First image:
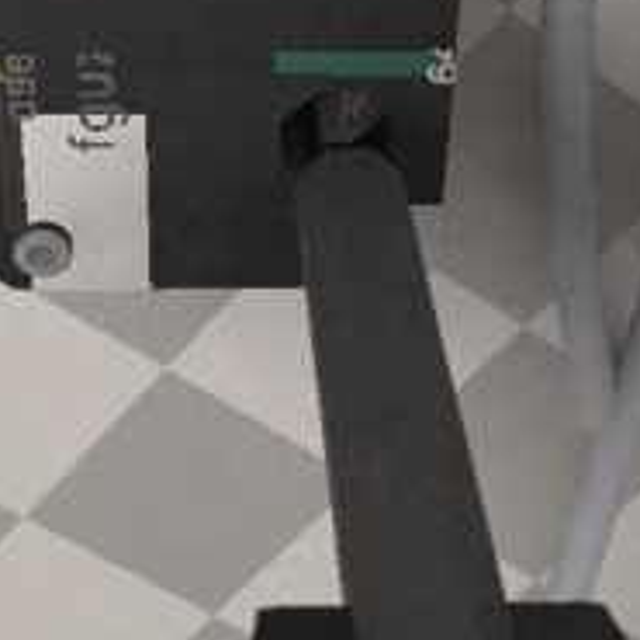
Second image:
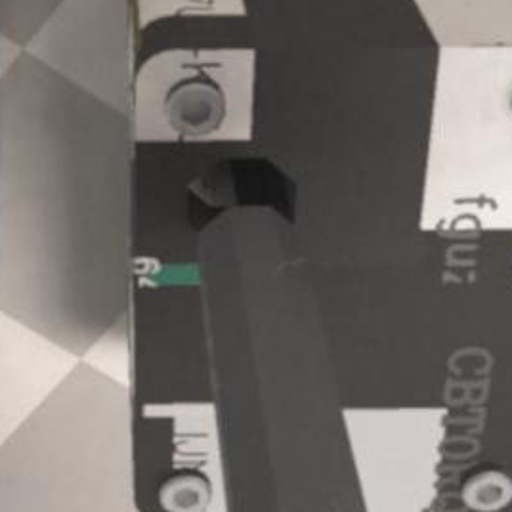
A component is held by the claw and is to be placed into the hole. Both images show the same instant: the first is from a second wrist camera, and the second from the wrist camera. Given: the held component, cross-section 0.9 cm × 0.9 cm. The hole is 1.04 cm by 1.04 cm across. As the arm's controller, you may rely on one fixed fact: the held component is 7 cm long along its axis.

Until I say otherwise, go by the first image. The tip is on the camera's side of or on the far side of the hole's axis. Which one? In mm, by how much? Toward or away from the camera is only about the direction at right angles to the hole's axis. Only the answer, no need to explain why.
Far side, 0.3 mm
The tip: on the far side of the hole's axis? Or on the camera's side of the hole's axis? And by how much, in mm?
Far side, 0.3 mm
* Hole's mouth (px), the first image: (337,141)
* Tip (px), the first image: (348,192)
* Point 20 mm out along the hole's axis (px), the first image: (363,290)
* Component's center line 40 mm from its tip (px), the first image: (424,610)
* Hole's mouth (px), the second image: (241,204)
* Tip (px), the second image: (247,248)
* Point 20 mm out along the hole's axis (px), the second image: (267,347)
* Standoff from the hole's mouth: 7.3 mm
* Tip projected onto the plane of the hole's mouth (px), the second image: (239,202)
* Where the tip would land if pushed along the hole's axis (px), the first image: (339,143)
